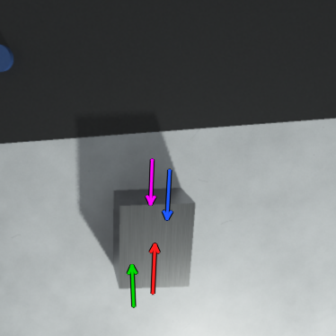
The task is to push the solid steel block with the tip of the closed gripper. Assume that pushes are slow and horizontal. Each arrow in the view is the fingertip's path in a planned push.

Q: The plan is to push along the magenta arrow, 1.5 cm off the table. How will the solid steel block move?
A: It slides along with almost no turn.
